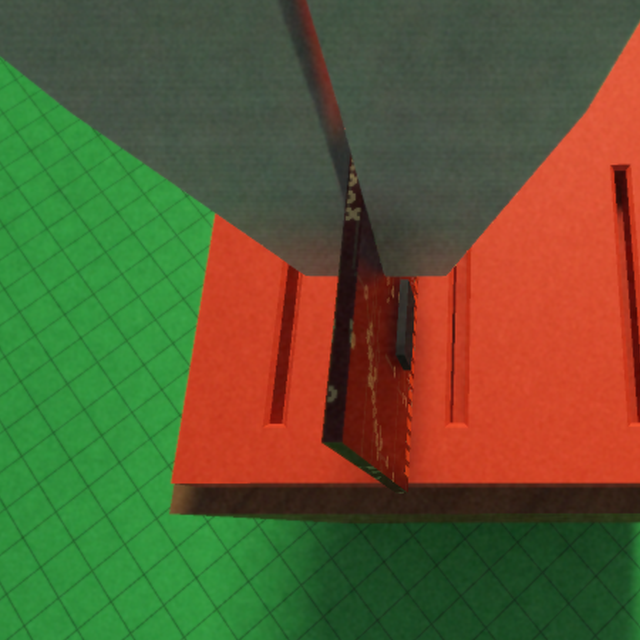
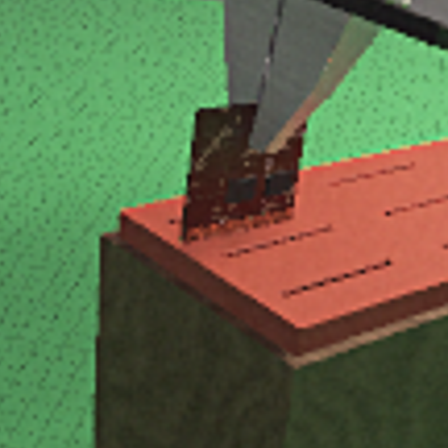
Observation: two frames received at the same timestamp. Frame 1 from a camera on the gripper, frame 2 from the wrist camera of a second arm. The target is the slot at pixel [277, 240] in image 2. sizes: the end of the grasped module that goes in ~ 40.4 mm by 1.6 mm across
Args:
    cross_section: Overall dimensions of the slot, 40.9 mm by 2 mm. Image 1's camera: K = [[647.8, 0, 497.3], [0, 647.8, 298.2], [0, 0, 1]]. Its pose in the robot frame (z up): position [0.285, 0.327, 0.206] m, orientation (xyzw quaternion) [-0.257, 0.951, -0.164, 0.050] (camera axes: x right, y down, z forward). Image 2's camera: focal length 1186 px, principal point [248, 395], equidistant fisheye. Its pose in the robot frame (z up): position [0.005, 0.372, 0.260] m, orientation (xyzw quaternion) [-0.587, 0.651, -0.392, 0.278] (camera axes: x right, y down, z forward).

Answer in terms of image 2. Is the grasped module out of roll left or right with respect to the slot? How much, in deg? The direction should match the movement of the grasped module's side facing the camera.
0°

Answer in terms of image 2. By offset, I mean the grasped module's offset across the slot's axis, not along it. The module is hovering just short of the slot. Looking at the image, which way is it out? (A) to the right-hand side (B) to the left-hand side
B

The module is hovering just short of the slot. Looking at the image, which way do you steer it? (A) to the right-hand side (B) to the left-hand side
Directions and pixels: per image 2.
A

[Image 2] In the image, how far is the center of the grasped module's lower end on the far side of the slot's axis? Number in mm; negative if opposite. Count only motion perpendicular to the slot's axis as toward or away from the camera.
-1.7

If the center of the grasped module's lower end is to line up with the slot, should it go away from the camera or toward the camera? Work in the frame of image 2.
away

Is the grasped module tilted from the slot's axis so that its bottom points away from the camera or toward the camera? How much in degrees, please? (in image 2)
toward, 1°

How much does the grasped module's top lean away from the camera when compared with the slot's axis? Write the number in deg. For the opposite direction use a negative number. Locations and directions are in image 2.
1

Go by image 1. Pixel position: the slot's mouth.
[459, 286]

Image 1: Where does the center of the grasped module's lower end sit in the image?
[409, 345]

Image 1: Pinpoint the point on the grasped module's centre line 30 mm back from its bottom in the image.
[371, 252]

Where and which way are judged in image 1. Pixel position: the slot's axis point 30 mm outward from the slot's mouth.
[440, 188]

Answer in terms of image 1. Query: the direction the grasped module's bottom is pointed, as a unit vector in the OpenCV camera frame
[0.00, 0.38, 0.93]

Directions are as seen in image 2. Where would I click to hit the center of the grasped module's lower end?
[237, 230]

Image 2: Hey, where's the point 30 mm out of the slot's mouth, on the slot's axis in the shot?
[289, 144]

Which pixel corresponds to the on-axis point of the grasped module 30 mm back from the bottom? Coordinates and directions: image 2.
[251, 132]

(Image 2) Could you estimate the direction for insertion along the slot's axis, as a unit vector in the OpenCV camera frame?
[-0.10, 0.84, 0.54]

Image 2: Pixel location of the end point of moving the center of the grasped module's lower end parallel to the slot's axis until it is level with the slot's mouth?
[236, 238]

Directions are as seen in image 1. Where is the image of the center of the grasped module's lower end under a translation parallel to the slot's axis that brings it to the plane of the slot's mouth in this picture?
[412, 350]

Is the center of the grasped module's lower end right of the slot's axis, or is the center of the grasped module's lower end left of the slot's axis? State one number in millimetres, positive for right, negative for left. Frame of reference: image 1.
-9.6
